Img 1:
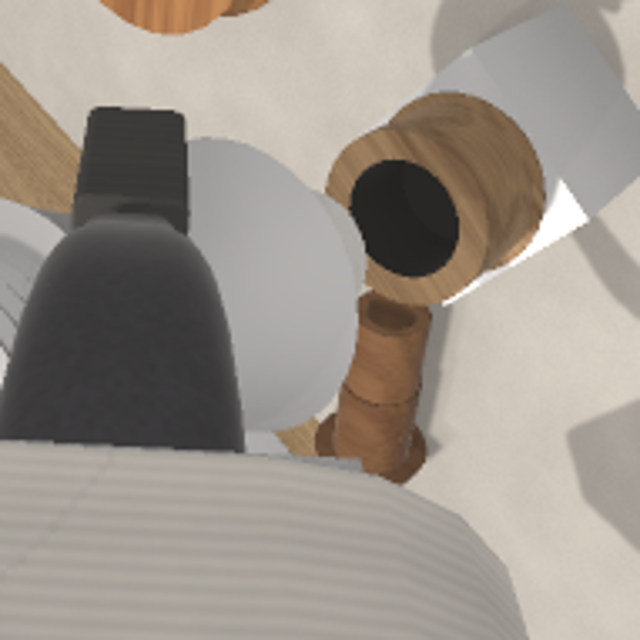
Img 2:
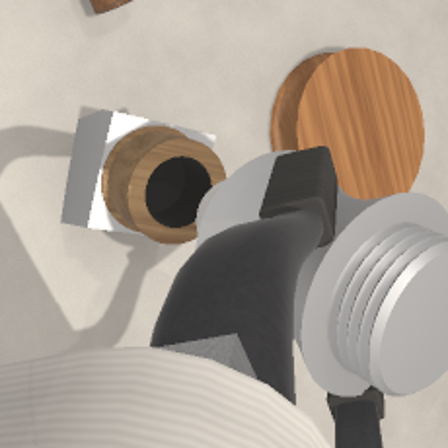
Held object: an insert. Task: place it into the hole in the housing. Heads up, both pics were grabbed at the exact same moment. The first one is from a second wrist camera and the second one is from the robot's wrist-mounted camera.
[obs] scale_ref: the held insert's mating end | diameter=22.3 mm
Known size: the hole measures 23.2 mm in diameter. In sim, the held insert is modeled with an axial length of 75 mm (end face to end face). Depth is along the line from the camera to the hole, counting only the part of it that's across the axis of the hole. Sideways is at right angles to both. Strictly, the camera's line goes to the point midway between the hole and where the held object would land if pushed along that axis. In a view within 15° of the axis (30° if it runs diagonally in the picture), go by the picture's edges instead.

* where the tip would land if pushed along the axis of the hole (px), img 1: x=393, y=202
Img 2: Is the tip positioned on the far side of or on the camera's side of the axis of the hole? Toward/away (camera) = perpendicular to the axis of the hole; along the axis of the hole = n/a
far side
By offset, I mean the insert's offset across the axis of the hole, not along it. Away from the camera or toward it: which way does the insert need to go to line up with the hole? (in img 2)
toward
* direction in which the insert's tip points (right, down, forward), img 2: [-0.67, -0.39, 0.63]
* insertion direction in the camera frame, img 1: [0.65, -0.43, 0.63]
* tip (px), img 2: x=229, y=215
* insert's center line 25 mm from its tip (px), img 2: x=282, y=243
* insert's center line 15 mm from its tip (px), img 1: x=255, y=276
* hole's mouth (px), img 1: x=402, y=219
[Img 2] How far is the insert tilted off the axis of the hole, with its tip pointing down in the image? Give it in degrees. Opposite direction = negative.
-1
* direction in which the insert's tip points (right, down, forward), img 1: [0.68, -0.34, 0.65]
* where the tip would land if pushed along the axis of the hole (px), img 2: x=188, y=195
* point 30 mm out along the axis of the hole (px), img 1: x=316, y=275
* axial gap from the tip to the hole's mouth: 28.3 mm
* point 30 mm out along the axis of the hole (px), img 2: x=221, y=213
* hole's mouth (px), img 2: x=179, y=192
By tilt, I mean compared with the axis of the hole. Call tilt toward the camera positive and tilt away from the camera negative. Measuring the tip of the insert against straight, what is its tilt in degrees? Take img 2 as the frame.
+5°
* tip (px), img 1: x=311, y=252
